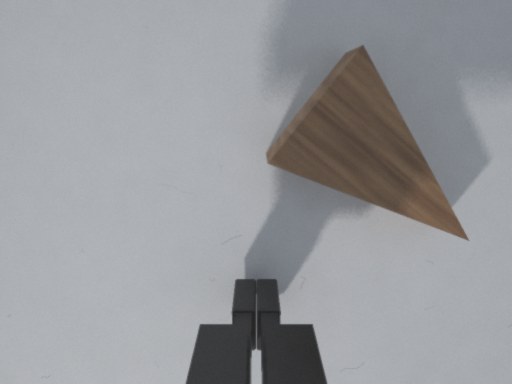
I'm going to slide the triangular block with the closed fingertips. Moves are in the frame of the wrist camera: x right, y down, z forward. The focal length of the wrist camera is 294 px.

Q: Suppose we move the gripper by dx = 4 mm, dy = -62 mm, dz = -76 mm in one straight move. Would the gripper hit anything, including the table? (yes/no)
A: no
